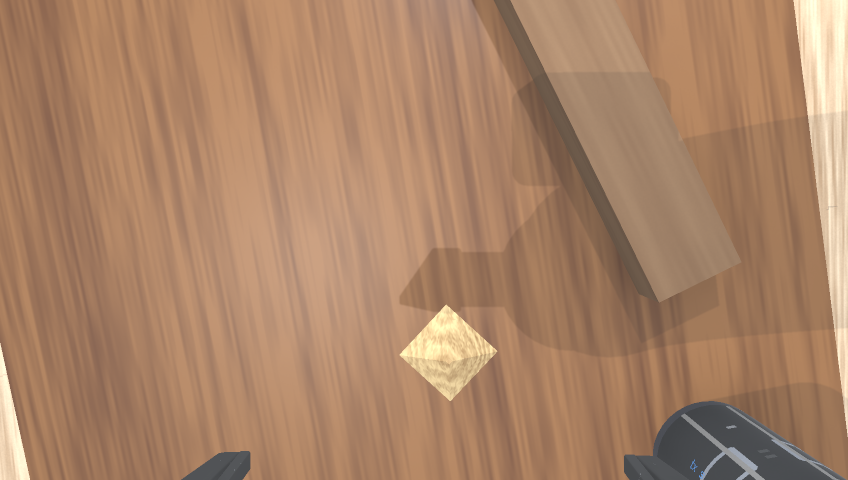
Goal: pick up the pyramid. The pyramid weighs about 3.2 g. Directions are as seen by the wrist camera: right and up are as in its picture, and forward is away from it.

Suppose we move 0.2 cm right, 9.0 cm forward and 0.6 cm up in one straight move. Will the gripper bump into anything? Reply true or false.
false
